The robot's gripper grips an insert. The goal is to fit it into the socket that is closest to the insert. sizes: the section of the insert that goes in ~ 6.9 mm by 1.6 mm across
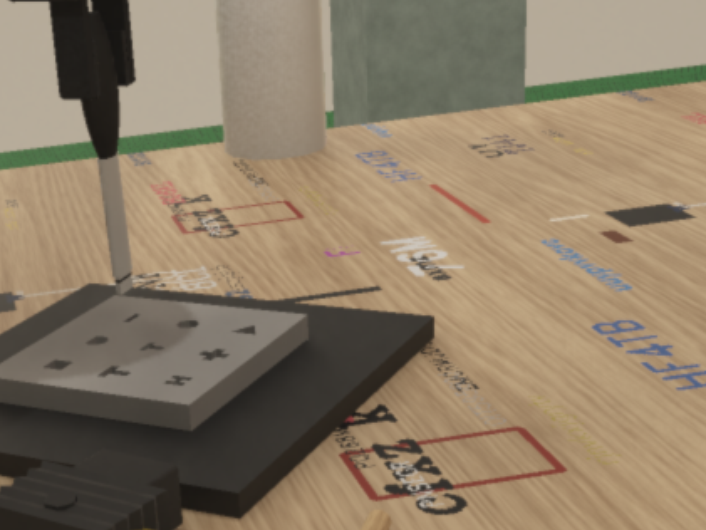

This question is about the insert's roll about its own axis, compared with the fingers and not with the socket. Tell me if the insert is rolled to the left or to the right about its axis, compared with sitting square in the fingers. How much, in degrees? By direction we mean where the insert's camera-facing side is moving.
Hard to tell from this view: somewhere between 25 degrees left and 9 degrees right. A closer look or another angle would help.

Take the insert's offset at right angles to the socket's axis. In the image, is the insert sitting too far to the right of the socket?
No

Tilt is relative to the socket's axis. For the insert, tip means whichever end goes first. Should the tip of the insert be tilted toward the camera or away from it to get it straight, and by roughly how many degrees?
Toward the camera, 3°

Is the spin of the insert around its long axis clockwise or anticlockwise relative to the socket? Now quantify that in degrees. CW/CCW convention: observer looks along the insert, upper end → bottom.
Can't tell exactly from this view: probably between 22 degrees clockwise and 12 degrees anticlockwise. A closer look or another angle would help.

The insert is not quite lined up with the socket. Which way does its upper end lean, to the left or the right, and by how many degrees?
To the left, 2°

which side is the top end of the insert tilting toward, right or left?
left

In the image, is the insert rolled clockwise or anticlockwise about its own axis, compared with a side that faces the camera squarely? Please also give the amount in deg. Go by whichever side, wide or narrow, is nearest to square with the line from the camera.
Can't tell exactly from this view: probably between 43 degrees clockwise and 9 degrees clockwise. A closer look or another angle would help.

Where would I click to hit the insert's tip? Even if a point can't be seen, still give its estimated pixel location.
[124, 290]

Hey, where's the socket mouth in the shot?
[132, 318]

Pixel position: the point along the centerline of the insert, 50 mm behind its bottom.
[103, 125]

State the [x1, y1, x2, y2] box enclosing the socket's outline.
[123, 313, 140, 322]

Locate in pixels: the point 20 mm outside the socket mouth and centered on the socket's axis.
[125, 254]

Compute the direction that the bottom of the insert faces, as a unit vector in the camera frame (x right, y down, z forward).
[0.12, 0.88, 0.47]

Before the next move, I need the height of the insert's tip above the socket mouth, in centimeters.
1.0 cm

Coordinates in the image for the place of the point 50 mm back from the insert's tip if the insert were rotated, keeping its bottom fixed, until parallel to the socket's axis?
[108, 123]

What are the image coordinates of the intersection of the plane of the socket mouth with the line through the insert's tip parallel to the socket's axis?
[128, 321]

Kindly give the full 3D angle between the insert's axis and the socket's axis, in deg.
3 degrees
